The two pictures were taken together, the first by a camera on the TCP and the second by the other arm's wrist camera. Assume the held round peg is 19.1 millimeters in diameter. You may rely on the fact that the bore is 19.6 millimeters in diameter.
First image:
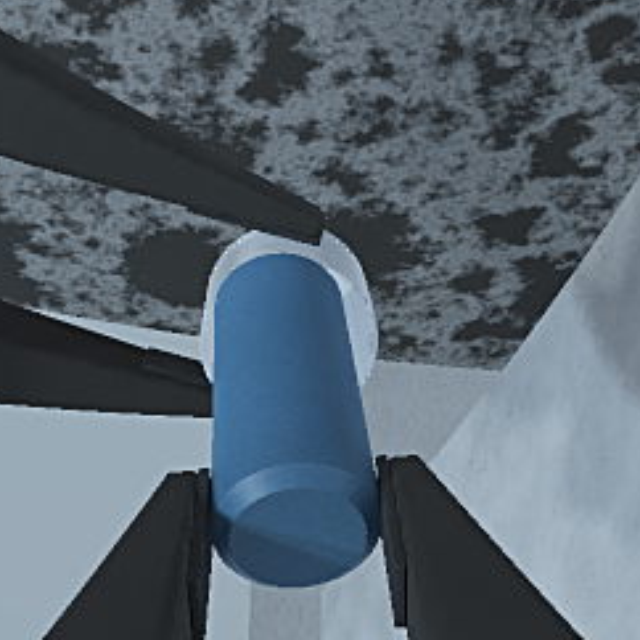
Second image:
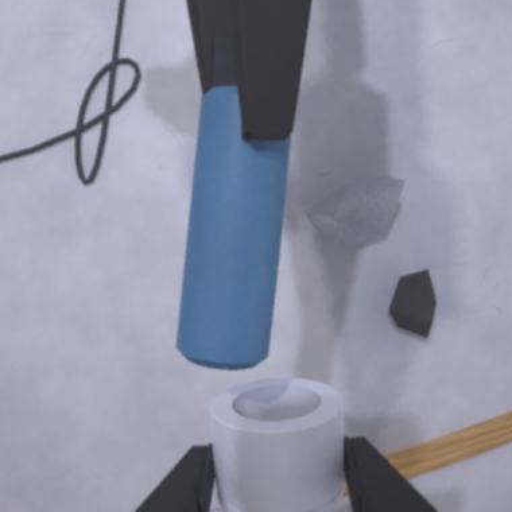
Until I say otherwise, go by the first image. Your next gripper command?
Swing the held round peg's tail end 10° closer to the camera, pivoting on its tip. Shift the held round peg 1.5 mm right and 11.9 mm farther from the camera. Then push it straight in.
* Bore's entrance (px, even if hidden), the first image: (289, 344)
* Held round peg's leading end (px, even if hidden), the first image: (278, 302)
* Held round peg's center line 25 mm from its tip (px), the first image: (285, 392)
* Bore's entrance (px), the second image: (276, 402)
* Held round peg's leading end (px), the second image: (221, 359)
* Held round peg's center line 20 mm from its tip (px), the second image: (231, 265)
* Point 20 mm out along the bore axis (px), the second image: (272, 316)
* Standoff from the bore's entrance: 12.7 mm
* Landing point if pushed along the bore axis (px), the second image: (225, 413)
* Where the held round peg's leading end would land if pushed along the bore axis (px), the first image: (277, 277)

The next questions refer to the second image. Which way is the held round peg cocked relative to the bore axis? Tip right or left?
Left

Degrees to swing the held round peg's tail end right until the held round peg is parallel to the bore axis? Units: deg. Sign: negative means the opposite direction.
-9

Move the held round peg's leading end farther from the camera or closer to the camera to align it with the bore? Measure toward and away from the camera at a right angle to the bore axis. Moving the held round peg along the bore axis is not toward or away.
Farther

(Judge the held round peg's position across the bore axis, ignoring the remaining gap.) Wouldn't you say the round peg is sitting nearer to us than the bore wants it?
Yes
